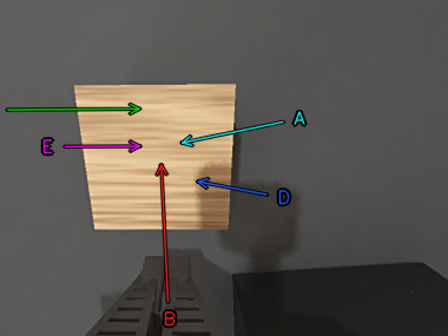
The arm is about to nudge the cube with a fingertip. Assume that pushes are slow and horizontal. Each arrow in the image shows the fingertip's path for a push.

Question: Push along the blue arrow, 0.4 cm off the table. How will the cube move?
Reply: It slides, and turns clockwise by about 25° (seen from above).
